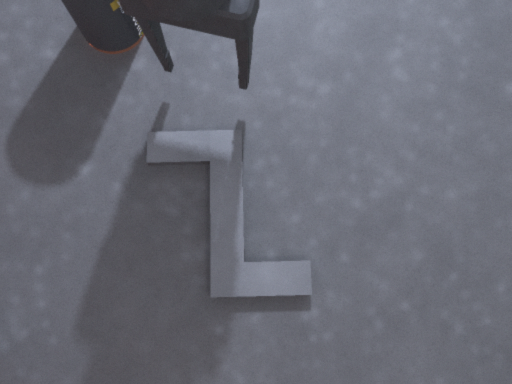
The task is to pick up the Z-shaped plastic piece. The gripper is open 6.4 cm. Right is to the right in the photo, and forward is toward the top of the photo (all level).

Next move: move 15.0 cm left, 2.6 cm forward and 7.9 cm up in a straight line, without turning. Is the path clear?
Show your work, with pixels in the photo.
Path of the gripper's tip: (206, 76) to (7, 3)
Height above the table: 2.7 cm to 10.6 cm
Nothing is in the way.
Answer: Yes
